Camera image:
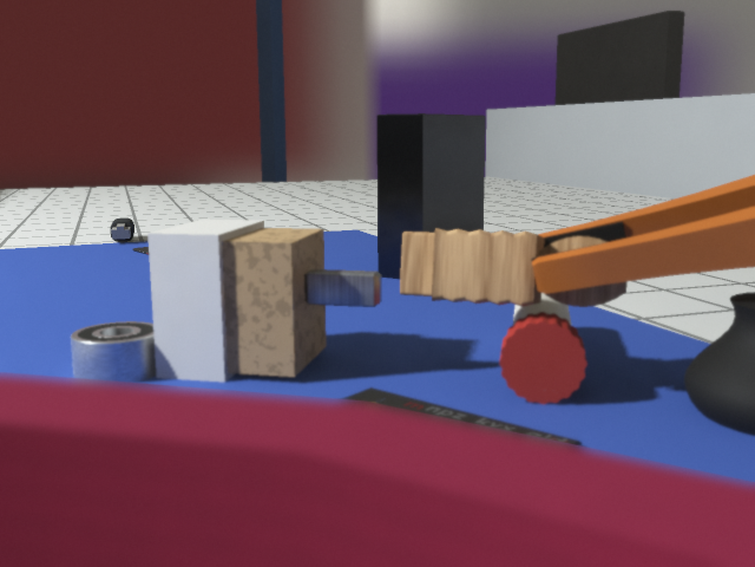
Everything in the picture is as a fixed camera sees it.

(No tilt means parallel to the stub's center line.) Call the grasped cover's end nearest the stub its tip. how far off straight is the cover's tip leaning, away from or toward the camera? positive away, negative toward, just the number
+6°
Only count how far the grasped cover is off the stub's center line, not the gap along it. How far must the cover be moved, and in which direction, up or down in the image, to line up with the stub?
8.1 mm down
